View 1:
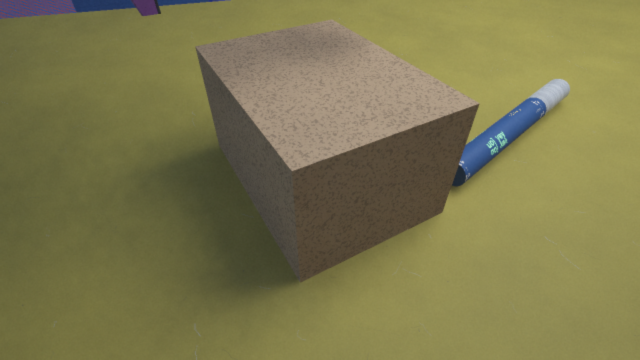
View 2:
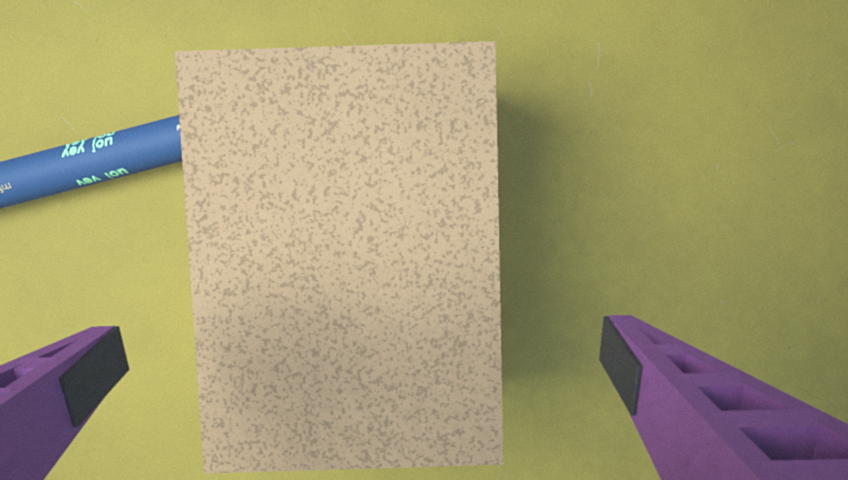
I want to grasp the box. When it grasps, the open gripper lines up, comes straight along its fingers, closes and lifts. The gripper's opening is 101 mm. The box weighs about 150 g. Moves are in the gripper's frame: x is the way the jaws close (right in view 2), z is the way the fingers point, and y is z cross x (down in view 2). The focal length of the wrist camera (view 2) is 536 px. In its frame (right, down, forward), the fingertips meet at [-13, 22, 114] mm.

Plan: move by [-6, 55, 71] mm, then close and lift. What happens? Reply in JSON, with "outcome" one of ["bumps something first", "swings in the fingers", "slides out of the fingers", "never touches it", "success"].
{"outcome": "success"}
